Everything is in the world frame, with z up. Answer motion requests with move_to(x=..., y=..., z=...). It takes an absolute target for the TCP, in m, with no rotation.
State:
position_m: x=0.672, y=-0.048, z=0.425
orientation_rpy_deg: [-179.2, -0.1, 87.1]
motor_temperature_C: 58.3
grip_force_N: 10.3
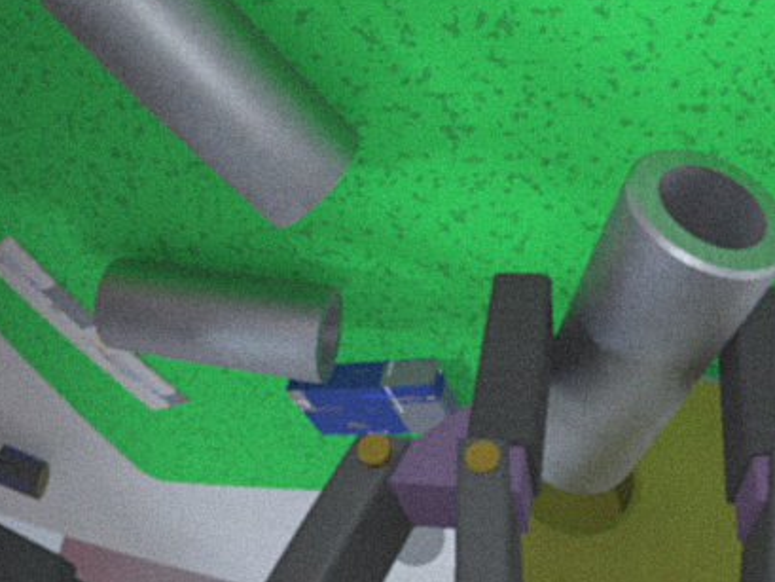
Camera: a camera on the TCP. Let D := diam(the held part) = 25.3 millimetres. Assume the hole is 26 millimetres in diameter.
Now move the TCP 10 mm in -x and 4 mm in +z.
move_to(x=0.662, y=-0.048, z=0.429)
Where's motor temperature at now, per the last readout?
58.3 C
